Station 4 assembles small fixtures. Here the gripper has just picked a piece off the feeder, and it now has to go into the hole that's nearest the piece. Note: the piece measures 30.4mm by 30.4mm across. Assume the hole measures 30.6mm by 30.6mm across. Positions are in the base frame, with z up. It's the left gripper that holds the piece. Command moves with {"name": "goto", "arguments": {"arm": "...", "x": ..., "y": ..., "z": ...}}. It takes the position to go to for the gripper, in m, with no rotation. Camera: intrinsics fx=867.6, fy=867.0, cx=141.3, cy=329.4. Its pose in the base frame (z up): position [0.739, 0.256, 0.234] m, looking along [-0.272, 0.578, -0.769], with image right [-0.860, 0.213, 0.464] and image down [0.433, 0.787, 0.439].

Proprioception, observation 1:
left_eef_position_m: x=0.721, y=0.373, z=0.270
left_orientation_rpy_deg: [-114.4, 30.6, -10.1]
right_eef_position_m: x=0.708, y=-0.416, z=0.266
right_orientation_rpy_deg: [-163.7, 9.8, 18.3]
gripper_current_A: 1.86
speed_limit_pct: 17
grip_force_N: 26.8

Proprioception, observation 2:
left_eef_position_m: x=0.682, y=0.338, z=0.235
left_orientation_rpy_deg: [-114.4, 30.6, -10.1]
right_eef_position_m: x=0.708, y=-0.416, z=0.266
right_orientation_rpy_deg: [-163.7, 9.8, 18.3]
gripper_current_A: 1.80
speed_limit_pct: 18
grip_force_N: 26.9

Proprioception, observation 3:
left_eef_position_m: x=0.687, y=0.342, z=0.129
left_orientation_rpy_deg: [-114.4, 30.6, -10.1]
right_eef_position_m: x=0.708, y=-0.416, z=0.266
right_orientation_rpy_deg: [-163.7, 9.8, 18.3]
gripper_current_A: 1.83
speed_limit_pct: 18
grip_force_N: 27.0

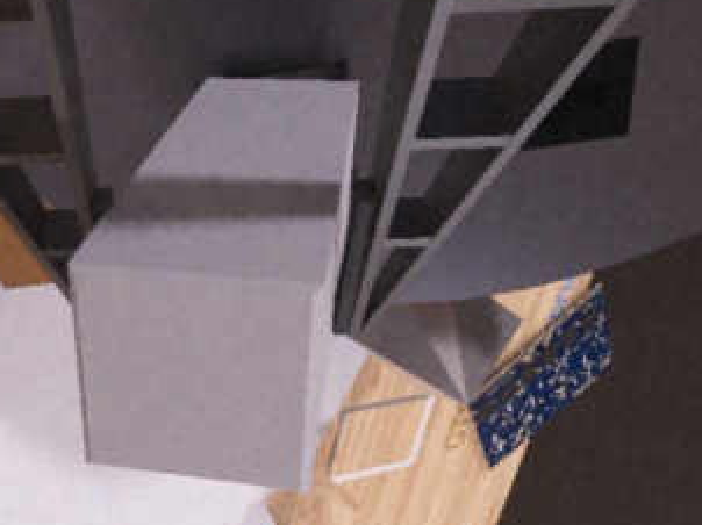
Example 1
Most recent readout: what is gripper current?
1.83 A
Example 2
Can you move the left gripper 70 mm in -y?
{"name": "goto", "arguments": {"arm": "left", "x": 0.687, "y": 0.272, "z": 0.129}}
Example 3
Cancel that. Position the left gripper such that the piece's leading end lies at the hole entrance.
{"name": "goto", "arguments": {"arm": "left", "x": 0.683, "y": 0.344, "z": 0.122}}
